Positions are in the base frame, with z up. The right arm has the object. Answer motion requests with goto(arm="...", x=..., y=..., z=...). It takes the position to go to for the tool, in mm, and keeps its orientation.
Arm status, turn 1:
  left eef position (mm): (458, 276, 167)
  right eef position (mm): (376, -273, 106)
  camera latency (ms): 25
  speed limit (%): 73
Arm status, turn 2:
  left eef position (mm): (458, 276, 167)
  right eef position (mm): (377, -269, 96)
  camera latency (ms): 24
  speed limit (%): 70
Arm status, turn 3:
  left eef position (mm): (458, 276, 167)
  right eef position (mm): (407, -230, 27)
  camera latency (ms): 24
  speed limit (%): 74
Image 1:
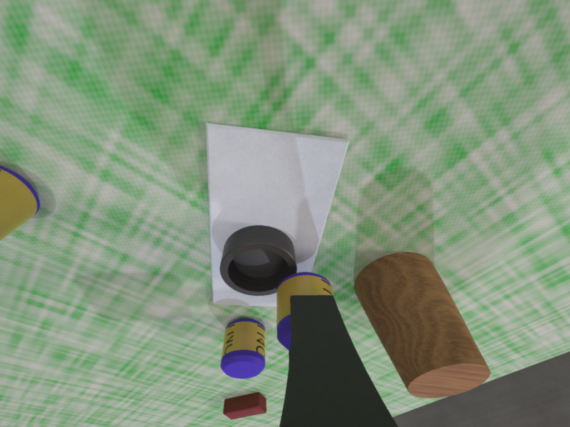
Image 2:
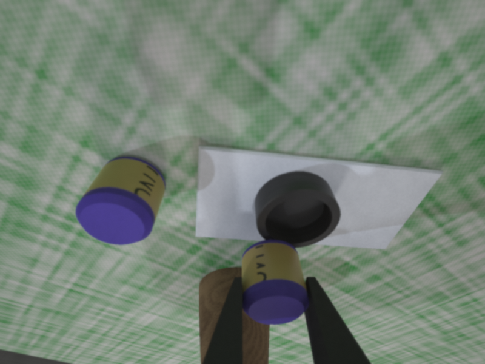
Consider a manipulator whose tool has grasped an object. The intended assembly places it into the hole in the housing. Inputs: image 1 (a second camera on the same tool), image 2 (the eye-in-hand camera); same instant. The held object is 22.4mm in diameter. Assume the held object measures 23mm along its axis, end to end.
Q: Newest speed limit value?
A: 74%

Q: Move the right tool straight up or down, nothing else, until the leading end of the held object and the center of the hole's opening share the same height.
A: goto(arm="right", x=407, y=-230, z=26)

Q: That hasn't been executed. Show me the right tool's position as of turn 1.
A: (376, -273, 106)

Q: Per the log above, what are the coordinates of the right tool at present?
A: (407, -230, 27)
